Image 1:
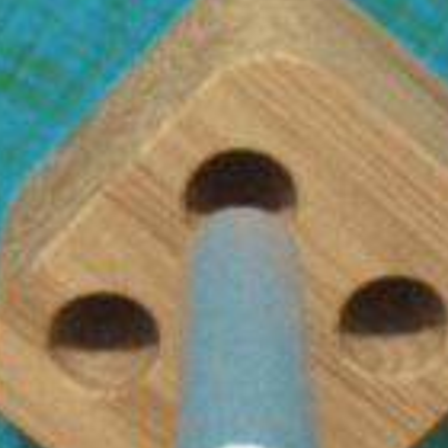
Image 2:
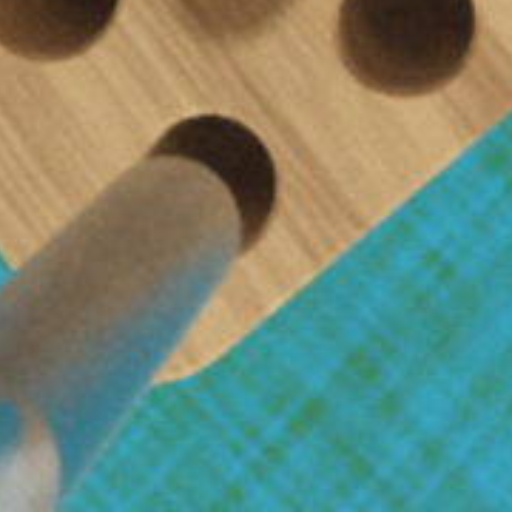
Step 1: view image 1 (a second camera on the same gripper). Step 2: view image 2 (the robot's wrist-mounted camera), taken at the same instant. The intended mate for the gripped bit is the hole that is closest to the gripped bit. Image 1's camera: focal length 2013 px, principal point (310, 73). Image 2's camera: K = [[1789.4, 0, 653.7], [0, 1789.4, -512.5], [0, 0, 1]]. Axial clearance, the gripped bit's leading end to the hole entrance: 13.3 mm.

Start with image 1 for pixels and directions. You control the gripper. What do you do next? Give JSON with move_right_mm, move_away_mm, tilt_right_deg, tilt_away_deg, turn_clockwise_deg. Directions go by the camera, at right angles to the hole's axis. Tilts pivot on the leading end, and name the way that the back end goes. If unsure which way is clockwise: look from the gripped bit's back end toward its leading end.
{"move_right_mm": 0.1, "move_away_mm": 0.0, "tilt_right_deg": 0, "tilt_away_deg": 0, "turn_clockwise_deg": 0}
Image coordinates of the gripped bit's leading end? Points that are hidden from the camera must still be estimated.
(240, 257)
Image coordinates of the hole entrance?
(241, 205)
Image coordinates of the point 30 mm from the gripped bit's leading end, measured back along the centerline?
(243, 397)
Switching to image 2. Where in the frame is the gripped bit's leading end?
(169, 229)
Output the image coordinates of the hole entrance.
(205, 187)
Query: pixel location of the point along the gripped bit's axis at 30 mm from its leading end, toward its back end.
(56, 358)
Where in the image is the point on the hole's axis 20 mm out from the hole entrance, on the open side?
(147, 254)
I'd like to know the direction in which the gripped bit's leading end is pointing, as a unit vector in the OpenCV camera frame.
[0.00, 0.11, 0.99]
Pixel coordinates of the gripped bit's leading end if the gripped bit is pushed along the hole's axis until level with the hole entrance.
(206, 186)
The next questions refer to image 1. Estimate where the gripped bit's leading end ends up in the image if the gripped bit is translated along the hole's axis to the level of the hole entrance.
(240, 205)
